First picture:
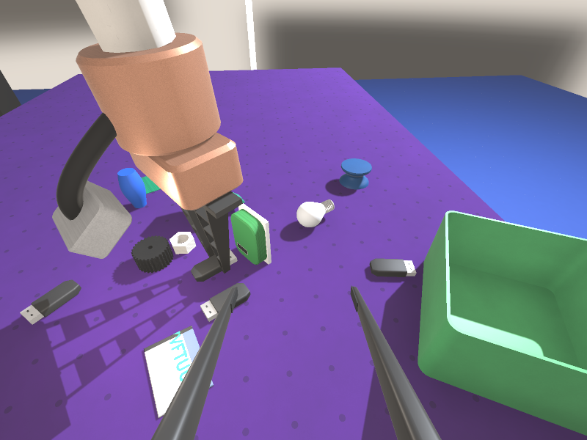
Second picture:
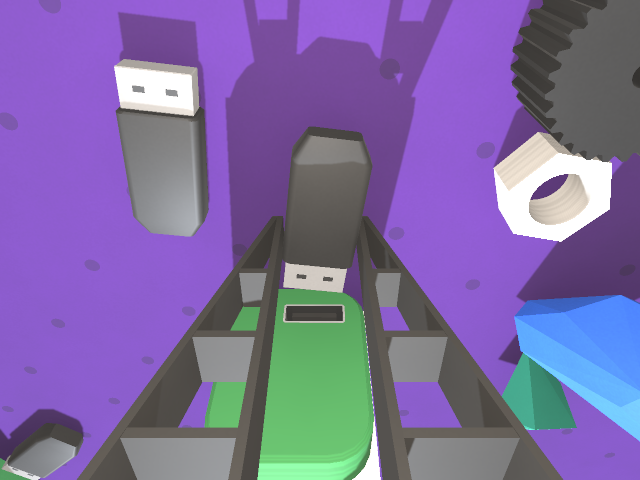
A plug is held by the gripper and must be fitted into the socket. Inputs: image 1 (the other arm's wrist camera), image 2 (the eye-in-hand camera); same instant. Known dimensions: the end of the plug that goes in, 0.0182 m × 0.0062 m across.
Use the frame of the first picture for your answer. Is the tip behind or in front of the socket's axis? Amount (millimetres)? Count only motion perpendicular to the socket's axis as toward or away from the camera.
0.3 mm in front
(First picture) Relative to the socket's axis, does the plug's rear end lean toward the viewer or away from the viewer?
Away
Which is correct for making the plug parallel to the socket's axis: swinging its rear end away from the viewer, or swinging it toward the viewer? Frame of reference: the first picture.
Toward
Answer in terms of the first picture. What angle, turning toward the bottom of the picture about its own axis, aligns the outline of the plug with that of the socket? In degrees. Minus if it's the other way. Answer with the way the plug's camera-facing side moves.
0
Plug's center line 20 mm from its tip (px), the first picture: [217, 263]
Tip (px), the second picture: [312, 284]
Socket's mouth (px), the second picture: [314, 313]
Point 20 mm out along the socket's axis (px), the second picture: [313, 267]
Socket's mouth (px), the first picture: [242, 248]
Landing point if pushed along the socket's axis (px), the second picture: [313, 313]
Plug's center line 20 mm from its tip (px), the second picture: [320, 230]
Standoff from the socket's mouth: 13.2 mm
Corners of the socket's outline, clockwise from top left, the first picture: [237, 242], [247, 250], [247, 254], [238, 246]
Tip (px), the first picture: [233, 254]
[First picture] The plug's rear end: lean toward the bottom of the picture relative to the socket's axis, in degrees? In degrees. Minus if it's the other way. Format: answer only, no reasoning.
-3
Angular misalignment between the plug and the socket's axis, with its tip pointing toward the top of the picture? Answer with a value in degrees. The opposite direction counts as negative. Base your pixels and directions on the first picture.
-3
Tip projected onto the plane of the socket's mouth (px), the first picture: [242, 248]
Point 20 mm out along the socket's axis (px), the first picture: [228, 257]
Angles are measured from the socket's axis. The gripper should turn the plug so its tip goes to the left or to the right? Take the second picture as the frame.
So the tip goes to the right.
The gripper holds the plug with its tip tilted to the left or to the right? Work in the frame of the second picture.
The tip is tilted to the left.
